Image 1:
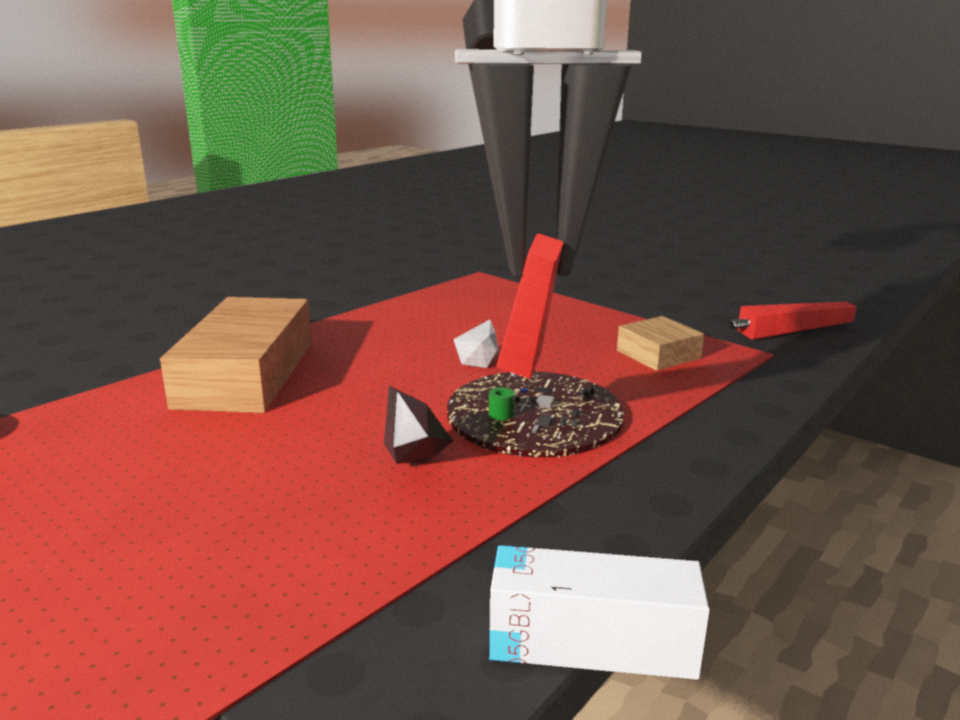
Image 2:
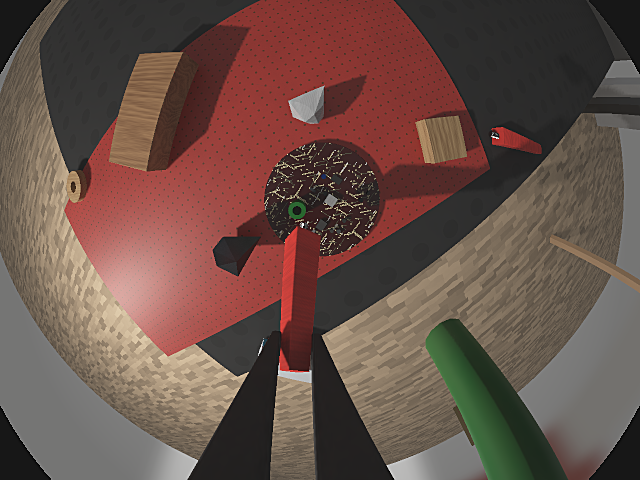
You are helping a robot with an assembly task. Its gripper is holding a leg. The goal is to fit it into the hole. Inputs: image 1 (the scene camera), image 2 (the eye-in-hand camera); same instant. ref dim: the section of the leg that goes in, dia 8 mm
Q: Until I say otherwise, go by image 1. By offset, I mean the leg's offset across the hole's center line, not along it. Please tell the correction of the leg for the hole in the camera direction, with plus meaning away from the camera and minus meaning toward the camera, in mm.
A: +7 mm
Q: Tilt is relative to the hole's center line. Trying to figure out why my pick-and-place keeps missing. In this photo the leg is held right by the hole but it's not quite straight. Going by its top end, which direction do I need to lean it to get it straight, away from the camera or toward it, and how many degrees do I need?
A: Away from the camera, 33.2°
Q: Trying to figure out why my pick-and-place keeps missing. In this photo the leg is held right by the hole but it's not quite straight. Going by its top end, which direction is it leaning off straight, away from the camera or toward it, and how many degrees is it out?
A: Toward the camera, 33.2°
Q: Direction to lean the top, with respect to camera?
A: Away from the camera.
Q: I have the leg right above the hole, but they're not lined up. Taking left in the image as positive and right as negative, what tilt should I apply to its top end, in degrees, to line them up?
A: 6.2°
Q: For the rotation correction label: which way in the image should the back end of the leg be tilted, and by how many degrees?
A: Left, 6.2°
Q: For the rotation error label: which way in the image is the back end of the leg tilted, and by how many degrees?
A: Right, 6.2°
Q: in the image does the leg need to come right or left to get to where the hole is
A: left
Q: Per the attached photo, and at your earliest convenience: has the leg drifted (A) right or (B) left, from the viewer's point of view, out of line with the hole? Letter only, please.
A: A
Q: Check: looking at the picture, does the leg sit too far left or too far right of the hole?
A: Too far right
